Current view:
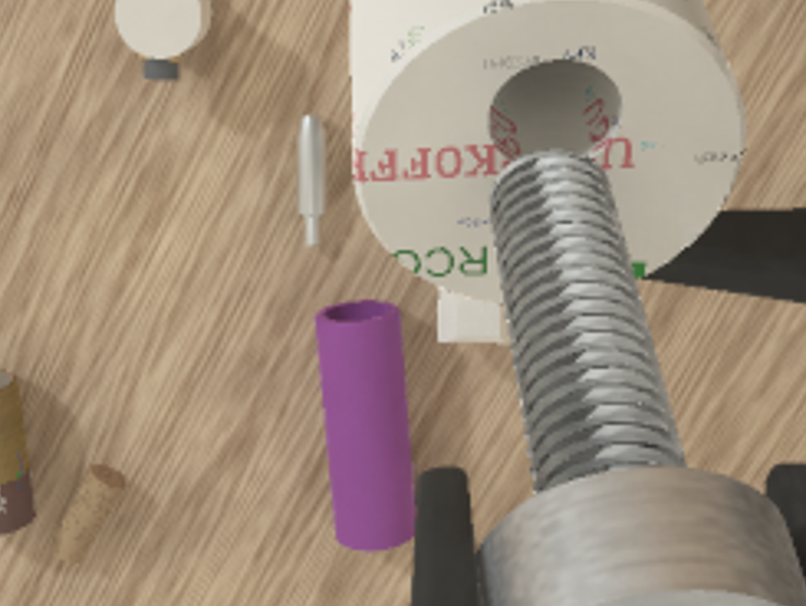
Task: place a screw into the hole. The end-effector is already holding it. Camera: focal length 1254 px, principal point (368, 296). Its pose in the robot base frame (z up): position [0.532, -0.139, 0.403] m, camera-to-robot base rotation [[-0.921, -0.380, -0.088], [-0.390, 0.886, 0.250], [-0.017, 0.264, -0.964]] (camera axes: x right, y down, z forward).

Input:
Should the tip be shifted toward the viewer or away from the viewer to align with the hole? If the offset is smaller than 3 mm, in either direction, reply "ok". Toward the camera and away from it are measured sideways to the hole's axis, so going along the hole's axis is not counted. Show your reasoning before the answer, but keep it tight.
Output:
Tip at (547, 194), hole at (555, 117)
Gap along the axis ≈ 2.2 mm
Pushed straight in, it lands at (545, 183)
Its miss has a component of 62.5 px away from the viewer
Scale that way ≈ 6.24 px/mm
Offset = 62.5 / 6.24 = 10.0 mm
So: Toward
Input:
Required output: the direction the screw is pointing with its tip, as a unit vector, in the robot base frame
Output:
[0.23, -0.42, -0.88]
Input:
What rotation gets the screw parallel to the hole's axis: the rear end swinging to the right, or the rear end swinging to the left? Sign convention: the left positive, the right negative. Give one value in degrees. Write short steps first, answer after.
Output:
Tip at (547, 194)
50 mm back along its center line: (616, 508)
If it were straight, that would be at (609, 505)
The difference has a component of 5.6 px to the right
At about 10.11 px/mm, that's 5.6 / 10.11 = 0.6 mm
Its rear end leans asin(0.6 / 50) = 1° that way, so its tip points to the left
So: 1
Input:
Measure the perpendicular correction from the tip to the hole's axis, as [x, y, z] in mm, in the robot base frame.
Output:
[3.4, -8.6, 4.8]
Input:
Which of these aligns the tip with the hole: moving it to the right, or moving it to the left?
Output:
Right
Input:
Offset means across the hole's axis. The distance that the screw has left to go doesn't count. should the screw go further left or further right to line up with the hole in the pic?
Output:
further right
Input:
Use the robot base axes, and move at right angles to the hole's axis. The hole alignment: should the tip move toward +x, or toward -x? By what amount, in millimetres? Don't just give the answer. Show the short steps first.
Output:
Move to the right ≈ 2.9 mm, along [-0.80, -0.60, 0.09]
Move away from the viewer ≈ -10.0 mm, along [-0.56, 0.69, -0.46]
x: 2.9 × -0.8 + -10.0 × -0.56 = 3.3 mm
So: 3.3 mm +x
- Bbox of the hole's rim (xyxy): [488, 59, 622, 170]
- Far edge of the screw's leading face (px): (556, 234)
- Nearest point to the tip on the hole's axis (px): (557, 127)
